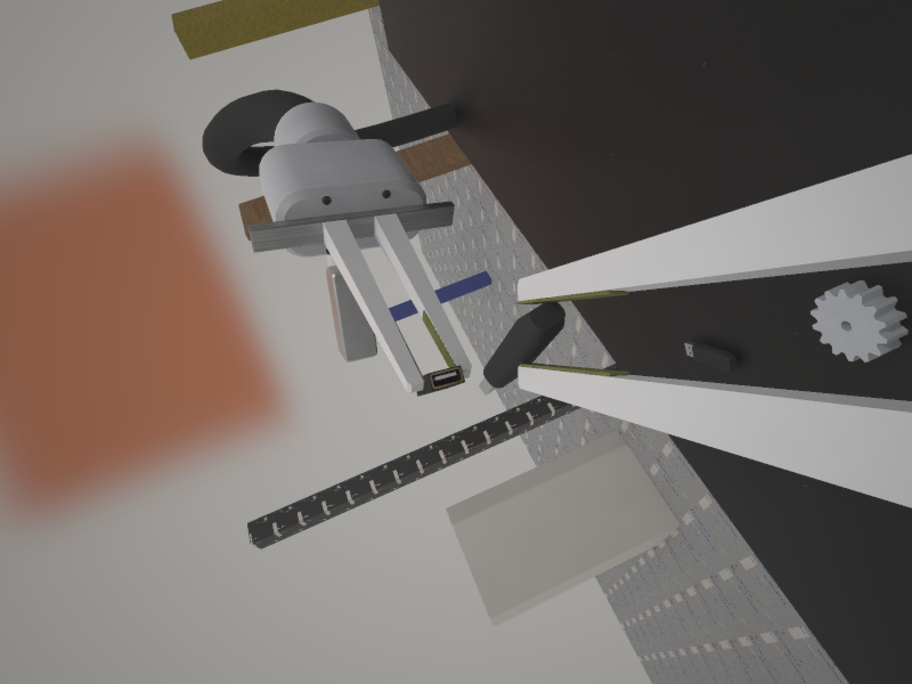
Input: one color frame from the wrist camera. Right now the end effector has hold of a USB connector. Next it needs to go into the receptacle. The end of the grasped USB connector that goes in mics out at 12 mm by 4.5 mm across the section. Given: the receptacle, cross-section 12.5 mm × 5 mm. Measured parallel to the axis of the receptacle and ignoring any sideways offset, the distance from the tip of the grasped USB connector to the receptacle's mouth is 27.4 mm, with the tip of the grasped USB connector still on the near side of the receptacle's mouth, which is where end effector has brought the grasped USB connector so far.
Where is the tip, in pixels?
(494, 382)
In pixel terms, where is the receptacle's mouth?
(446, 377)
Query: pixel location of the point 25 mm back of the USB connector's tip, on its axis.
(515, 355)
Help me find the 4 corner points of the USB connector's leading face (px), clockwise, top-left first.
(478, 386), (502, 369), (509, 379), (485, 395)
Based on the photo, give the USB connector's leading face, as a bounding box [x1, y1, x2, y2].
[478, 369, 509, 395]
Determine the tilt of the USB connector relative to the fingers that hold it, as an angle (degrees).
28
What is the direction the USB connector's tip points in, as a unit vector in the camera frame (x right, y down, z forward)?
[-0.22, 0.43, 0.87]
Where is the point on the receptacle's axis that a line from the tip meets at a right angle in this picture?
(469, 368)
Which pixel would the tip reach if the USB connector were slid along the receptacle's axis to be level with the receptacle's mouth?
(468, 390)
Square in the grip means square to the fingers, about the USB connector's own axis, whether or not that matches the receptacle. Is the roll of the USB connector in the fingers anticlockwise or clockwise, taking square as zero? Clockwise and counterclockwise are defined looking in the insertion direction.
anticlockwise
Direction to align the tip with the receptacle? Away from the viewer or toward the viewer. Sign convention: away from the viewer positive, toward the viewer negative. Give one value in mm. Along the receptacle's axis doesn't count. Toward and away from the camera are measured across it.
-7.2
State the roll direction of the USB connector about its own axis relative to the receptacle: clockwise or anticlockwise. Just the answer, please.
anticlockwise
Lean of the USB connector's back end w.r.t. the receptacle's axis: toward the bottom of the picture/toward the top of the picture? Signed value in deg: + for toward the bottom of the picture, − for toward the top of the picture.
-15
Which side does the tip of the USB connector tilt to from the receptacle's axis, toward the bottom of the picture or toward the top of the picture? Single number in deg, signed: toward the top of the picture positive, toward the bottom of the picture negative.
-15
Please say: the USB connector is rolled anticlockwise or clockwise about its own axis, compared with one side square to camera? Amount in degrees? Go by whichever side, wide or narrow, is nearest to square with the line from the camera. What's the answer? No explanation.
16° clockwise
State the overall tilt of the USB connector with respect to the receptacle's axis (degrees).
15
